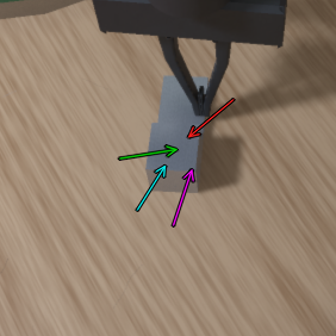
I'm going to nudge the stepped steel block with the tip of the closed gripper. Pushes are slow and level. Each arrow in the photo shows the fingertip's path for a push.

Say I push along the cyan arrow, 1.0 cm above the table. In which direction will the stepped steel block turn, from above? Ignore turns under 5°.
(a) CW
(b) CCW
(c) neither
c
